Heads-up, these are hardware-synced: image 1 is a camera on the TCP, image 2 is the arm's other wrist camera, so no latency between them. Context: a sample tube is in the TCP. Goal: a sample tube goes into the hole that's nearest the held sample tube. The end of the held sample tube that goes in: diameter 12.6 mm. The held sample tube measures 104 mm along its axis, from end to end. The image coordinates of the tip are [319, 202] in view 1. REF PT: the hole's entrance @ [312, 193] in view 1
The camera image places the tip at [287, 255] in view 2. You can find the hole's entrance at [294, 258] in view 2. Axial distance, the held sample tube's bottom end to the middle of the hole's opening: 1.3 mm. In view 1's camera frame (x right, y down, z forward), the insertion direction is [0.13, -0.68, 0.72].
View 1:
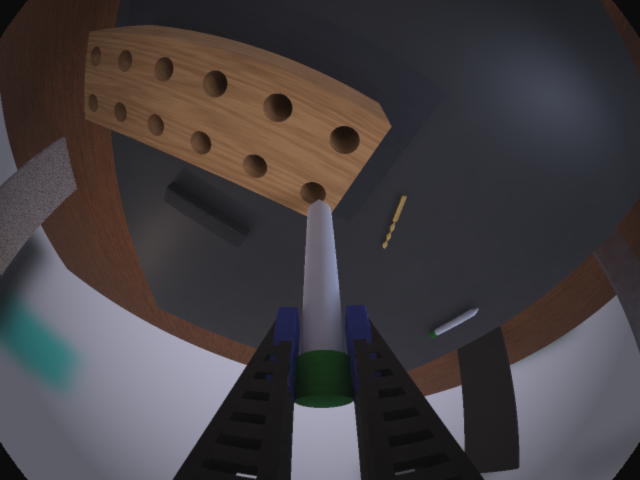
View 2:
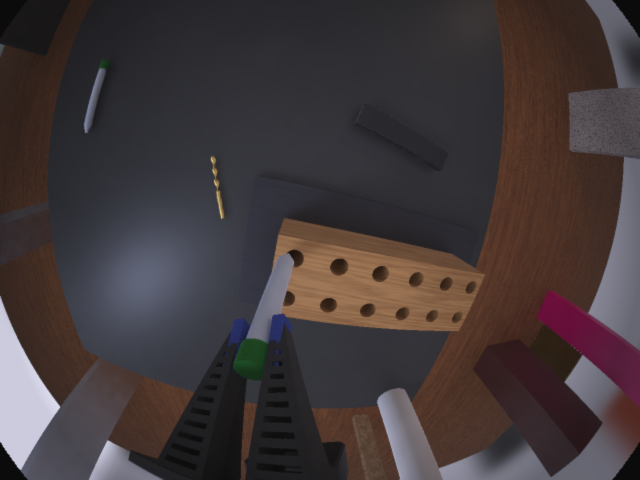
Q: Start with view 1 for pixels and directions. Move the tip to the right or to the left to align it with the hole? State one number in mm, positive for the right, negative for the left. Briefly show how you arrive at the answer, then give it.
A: Tip at [319, 202], hole at [312, 193]
Gap along the axis ≈ 1.3 mm
Pushed straight in, it lands at [319, 200]
Its miss has a component of 8.4 px to the right
Scale that way ≈ 1.75 px/mm
Offset = 8.4 / 1.75 = 4.8 mm
Final answer: -4.8
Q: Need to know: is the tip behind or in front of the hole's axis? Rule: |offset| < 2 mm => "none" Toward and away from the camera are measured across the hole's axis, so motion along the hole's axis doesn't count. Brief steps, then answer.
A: View 1: tip at [319, 202], hole at [312, 193]
View 2: tip at [287, 255], hole at [294, 258]
Let g be the gap along the axis, d the offset away from view 1's camera, and s the offset to the right in view 1
s ≈ 4.8 mm
In view 1 it looks 3.6 mm out along the axis: 0.55 g + 0.84 d - 0.03 s = 3.6
In view 2 it looks -2.5 mm out along the axis: 0.35 g - 0.93 d + 0.09 s = -2.5
Solving: g = 1.3 mm, d = 3.6 mm
Final answer: behind
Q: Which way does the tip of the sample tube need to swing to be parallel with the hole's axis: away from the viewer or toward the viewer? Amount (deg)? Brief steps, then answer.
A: Tip at [319, 202]
50 mm back along its center line: [320, 261]
If it were straight, that would be at [302, 269]
The difference has a component of 10.7 px toward the viewer
At about 1.57 px/mm, that's 10.7 / 1.57 = 6.8 mm
Its rear end leans asin(6.8 / 50) = 8° that way, so its tip points away from the viewer
Final answer: 8° toward
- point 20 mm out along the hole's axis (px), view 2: [293, 268]
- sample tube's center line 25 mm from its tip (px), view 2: [281, 272]
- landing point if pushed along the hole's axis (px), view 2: [287, 254]
